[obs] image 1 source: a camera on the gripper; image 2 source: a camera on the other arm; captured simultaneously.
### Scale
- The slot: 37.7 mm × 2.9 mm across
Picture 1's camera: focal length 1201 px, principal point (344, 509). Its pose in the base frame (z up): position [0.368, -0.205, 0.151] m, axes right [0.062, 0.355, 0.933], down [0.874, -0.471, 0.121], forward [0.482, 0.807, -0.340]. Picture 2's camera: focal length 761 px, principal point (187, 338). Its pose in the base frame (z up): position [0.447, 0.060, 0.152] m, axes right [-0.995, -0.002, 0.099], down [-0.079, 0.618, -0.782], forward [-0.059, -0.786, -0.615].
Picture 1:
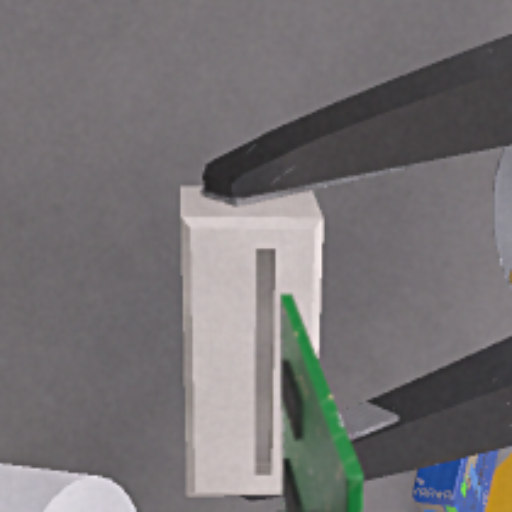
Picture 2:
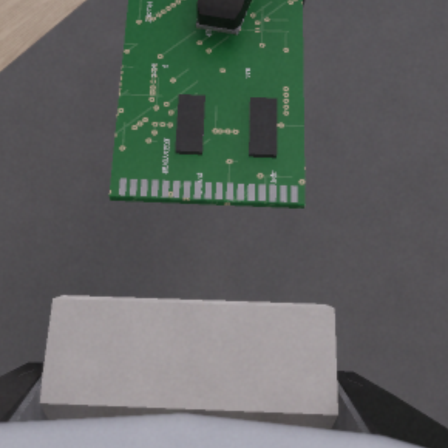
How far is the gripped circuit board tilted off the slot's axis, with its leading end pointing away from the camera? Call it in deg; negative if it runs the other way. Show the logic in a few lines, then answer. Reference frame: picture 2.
Leading end at (206, 202)
30 mm back along its center line: (212, 74)
If it were straight, that would be at (212, 78)
The difference has a component of 4.5 px towards the camera
At about 3.59 px/mm, that's 4.5 / 3.59 = 1.3 mm
Its tail end leans asin(1.3 / 30) = 2° that way, so its leading end points away from the camera
Answer: 2
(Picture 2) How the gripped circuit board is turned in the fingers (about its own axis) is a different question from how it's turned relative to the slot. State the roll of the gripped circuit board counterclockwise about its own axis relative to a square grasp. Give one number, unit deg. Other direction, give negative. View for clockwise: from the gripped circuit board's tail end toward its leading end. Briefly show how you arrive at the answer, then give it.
Across its leading end, its midline runs from (109, 198) to (304, 207)
Square in the fingers, that would run from (109, 200) to (305, 205)
So it's rolled about 1° counterclockwise
Answer: 1
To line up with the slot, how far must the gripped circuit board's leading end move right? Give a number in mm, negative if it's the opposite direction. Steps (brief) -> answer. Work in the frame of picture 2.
Leading end at (206, 202), slot at (193, 318)
Gap along the axis ≈ 23.2 mm
Pushed straight in, it lands at (201, 314)
Its miss has a component of 8.1 px right
Scale that way ≈ 5.72 px/mm
Offset = 8.1 / 5.72 = 1.4 mm
Answer: -1.4
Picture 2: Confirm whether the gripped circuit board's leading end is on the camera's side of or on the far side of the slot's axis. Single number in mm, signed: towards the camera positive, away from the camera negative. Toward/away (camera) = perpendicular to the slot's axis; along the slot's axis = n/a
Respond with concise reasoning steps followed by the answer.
Picture 2: leading end at (206, 202), slot at (193, 318)
Picture 1: leading end at (286, 418), slot at (264, 367)
Let g be the gap along the axis, d the offset away from picture 2's camera, and s the offset to the right in picture 2
s ≈ 1.4 mm
In picture 2 it looks 21.6 mm out along the axis: 0.9 g - 0.43 d = 21.6
In picture 1 it looks 1.8 mm across the axis (right is positive): -0.99 d + 0.14 s = 1.8
Solving: g = 23.2 mm, d = -1.6 mm
Answer: 1.6
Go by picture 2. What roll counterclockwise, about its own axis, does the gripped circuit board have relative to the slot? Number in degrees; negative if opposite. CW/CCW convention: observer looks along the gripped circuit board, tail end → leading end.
1
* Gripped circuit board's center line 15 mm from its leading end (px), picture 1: (300, 466)
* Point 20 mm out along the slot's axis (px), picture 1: (273, 419)
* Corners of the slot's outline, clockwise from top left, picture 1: (255, 248), (275, 249), (272, 474), (254, 475)
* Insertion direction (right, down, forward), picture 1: [-0.12, -0.47, 0.87]
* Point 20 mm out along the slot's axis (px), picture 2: (198, 221)
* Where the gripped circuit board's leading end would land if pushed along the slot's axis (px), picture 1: (274, 358)
